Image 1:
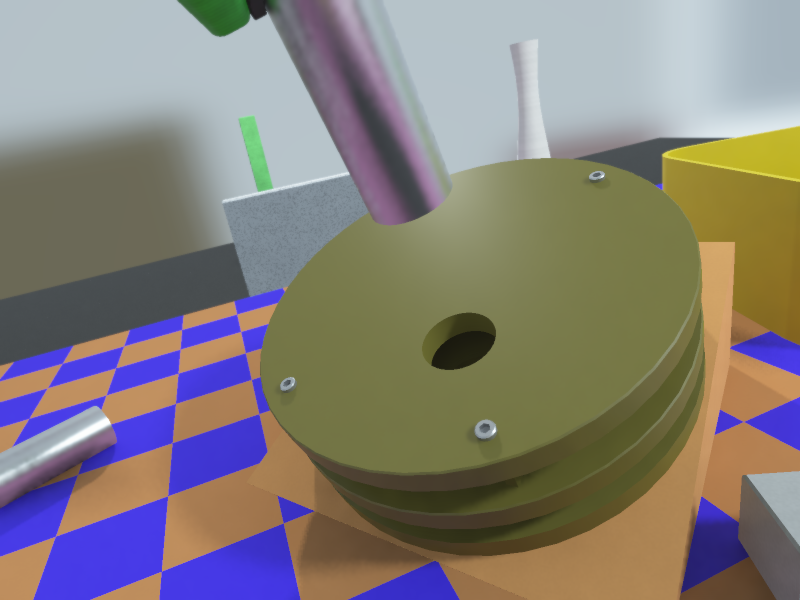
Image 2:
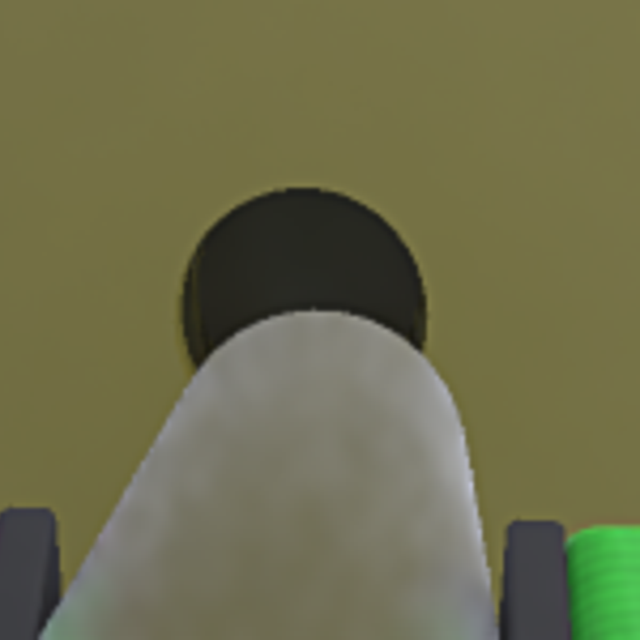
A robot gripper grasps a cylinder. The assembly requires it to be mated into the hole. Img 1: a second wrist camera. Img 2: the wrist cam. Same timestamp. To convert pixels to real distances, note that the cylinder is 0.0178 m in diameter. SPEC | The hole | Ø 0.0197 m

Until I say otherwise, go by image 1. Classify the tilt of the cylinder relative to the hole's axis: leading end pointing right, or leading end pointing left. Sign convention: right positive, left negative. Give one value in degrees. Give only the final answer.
1

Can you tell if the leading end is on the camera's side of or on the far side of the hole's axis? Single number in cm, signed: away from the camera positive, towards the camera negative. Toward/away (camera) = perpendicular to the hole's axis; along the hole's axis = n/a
-0.23

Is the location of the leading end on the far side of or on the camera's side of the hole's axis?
Camera's side
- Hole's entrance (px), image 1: [458, 340]
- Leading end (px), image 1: [410, 198]
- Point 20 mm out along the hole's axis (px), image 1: [432, 282]
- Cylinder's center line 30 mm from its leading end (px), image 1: [345, 51]
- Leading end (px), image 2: [315, 469]
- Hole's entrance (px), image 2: [300, 318]
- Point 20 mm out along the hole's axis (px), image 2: [292, 356]
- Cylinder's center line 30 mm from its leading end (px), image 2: [293, 593]
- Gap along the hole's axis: 4.31 cm
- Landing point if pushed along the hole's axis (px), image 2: [328, 360]
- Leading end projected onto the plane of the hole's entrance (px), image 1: [471, 340]

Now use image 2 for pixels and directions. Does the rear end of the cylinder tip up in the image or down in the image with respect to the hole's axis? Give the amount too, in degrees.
0°
